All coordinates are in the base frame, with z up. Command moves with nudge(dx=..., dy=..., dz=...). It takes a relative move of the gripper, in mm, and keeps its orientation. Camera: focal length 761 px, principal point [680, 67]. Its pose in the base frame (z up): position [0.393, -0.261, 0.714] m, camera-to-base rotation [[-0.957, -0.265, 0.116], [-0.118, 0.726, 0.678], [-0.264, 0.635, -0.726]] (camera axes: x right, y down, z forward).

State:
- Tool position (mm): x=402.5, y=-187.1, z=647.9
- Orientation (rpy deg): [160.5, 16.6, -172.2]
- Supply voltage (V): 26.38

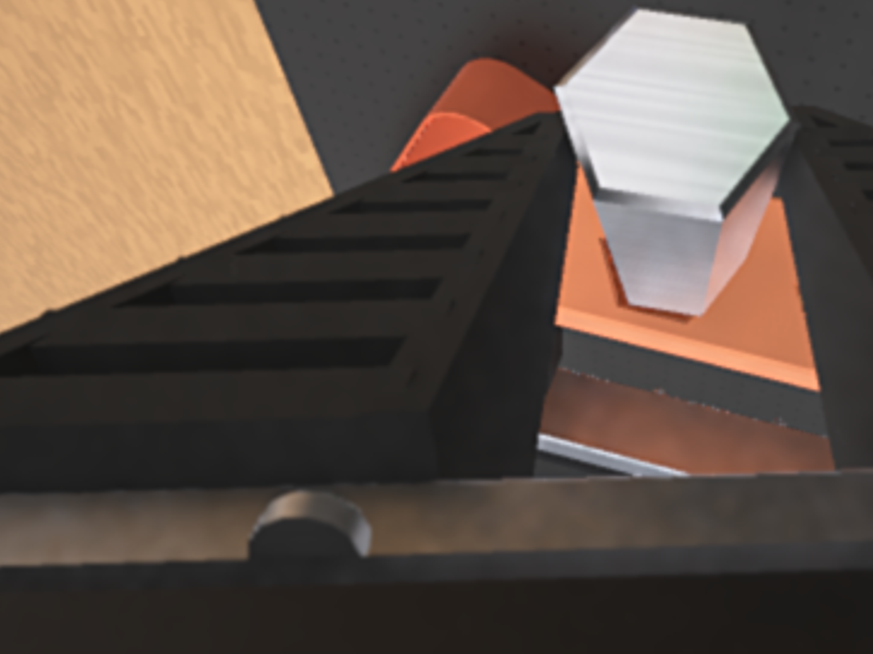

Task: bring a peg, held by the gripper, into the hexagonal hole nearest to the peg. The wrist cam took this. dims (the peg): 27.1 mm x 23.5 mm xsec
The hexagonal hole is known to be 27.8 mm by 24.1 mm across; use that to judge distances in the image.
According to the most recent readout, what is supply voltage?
26.38 V
